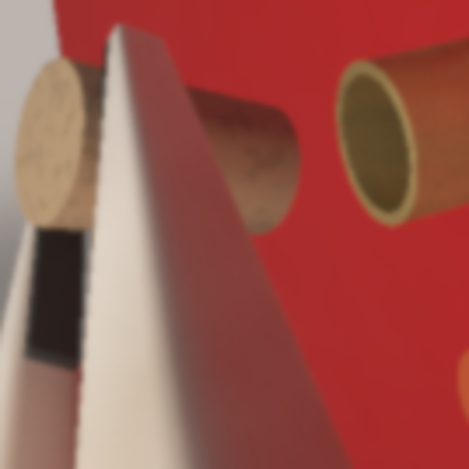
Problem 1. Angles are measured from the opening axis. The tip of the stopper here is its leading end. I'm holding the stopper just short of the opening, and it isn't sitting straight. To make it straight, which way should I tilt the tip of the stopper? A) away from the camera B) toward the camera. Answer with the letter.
B
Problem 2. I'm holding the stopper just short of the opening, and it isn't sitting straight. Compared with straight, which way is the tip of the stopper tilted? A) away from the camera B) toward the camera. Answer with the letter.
A
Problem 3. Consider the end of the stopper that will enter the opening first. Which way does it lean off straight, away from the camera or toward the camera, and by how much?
Away from the camera, 17°
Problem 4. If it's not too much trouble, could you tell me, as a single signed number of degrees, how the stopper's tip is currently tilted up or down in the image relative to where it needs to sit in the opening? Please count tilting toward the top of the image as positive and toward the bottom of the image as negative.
-16°
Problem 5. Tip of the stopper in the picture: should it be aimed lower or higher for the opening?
higher
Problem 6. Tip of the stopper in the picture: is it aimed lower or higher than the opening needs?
lower
